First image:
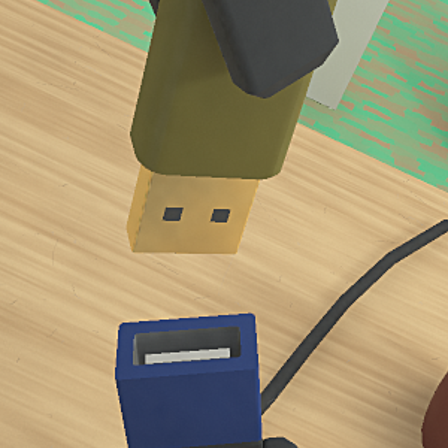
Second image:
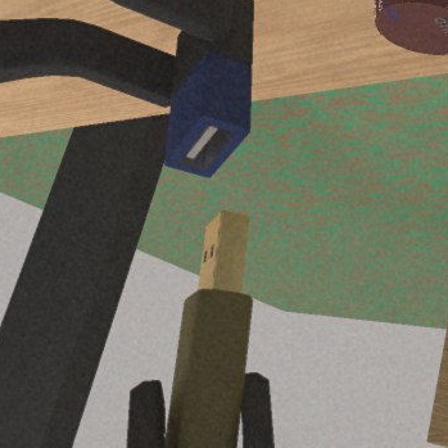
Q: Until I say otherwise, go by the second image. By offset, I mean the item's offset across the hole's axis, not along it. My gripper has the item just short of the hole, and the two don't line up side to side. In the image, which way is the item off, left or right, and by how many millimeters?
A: Right, 4.0 mm

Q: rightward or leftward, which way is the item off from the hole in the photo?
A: rightward

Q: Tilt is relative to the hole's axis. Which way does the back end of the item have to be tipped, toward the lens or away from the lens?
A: Toward the lens

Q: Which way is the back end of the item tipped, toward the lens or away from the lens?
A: Away from the lens

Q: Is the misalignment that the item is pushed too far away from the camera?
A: Yes

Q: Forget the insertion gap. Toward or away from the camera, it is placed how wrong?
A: Too far away from the camera

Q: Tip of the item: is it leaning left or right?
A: Right.

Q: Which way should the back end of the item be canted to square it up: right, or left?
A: It should be canted right.
